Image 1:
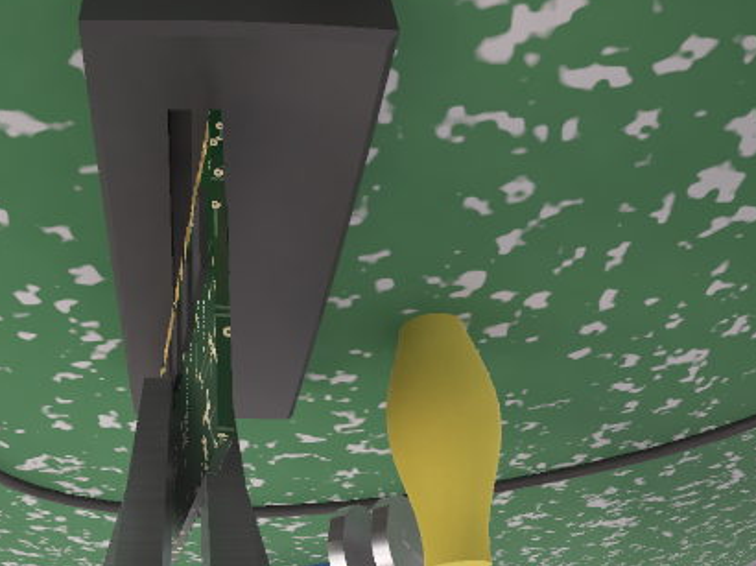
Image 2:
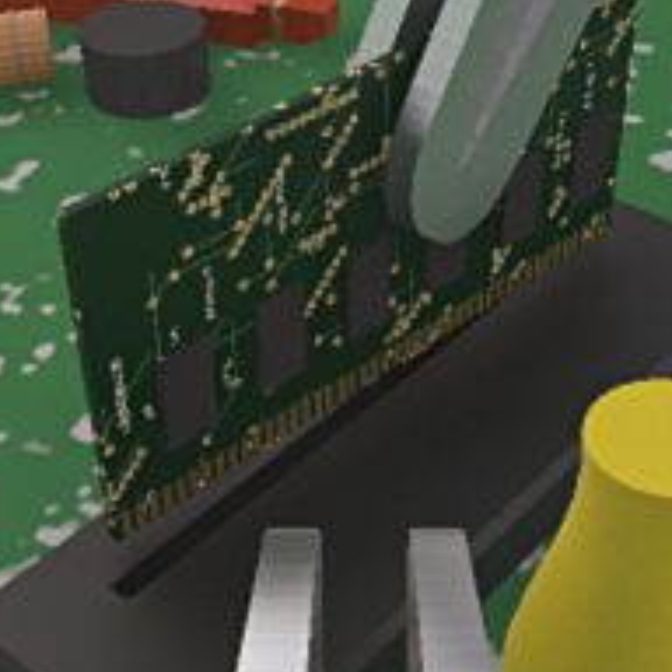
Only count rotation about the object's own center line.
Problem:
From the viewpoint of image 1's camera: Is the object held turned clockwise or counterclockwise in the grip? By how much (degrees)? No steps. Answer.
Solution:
Clockwise, 6°
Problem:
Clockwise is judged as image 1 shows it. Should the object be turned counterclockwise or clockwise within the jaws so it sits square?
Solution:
Counterclockwise
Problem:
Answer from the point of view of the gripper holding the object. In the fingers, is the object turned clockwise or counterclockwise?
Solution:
Clockwise
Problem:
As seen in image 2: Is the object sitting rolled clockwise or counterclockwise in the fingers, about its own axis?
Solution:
Clockwise
